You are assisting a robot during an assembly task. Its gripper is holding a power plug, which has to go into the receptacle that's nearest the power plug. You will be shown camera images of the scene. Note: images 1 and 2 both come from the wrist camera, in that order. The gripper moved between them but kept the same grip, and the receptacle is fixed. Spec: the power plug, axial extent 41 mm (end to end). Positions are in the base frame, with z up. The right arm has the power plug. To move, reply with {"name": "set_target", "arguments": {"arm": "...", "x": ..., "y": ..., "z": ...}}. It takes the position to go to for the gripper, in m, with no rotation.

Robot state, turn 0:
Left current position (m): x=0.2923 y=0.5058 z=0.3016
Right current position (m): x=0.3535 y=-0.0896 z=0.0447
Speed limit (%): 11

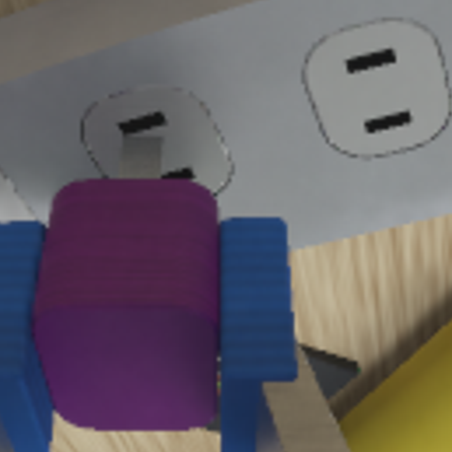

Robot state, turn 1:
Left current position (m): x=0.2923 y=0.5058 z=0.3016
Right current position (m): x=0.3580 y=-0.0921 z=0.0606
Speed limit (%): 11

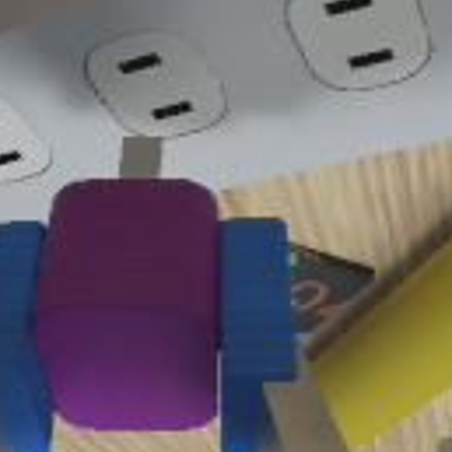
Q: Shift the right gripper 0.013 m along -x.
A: {"name": "set_target", "arguments": {"arm": "right", "x": 0.3450, "y": -0.0921, "z": 0.0606}}
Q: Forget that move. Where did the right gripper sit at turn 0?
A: x=0.3535 y=-0.0896 z=0.0447
